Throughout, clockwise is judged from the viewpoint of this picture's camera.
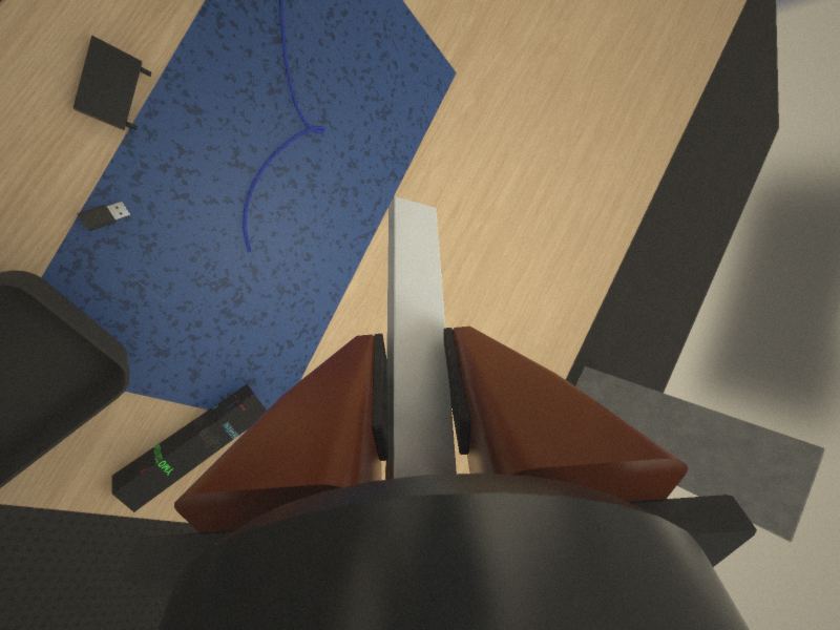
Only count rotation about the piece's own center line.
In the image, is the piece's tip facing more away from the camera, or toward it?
away
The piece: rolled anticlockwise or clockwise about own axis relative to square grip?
clockwise
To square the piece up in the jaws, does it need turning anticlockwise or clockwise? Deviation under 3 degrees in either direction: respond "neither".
anticlockwise
